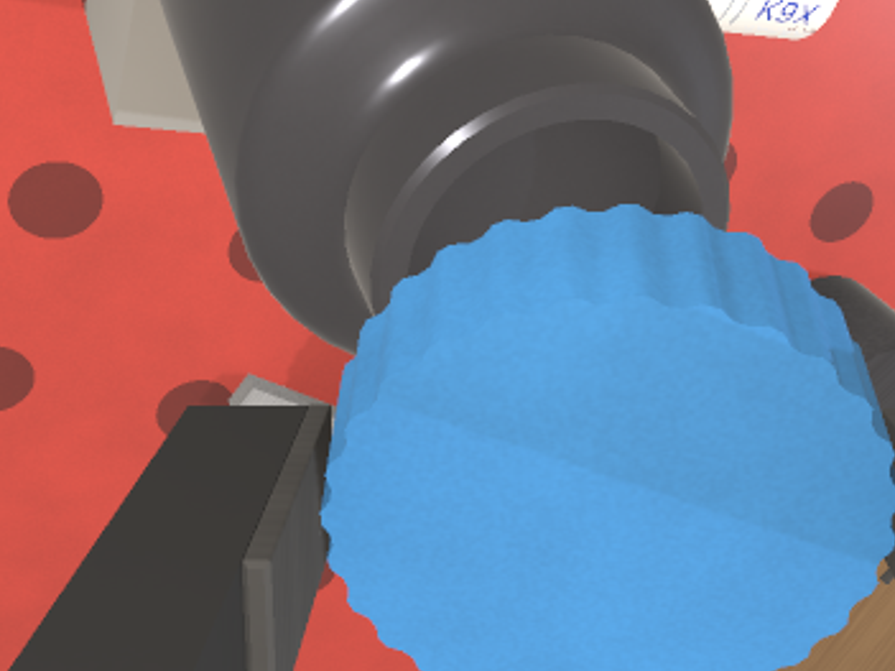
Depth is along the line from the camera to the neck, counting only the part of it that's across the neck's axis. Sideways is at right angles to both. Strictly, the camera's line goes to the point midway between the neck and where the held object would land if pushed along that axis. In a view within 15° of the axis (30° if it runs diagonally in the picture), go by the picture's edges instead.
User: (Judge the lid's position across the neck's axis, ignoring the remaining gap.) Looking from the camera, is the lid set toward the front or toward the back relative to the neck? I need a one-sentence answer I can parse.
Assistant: It is set toward the front.

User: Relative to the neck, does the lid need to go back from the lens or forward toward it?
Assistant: Back from the lens, 6.3 mm.

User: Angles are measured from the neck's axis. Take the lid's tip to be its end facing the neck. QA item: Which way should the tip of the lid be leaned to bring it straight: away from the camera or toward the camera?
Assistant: The tip should be leaned 11° toward the camera.

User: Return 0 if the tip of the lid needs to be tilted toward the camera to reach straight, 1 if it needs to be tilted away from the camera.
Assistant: 0

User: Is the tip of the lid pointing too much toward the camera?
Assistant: No

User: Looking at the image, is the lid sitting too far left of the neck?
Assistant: Yes

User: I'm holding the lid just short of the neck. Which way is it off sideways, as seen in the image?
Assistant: Left.

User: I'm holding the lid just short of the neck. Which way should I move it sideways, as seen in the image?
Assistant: Right.

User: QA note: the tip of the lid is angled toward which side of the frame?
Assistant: Right

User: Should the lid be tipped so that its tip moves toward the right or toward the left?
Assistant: Its tip should move toward the left.
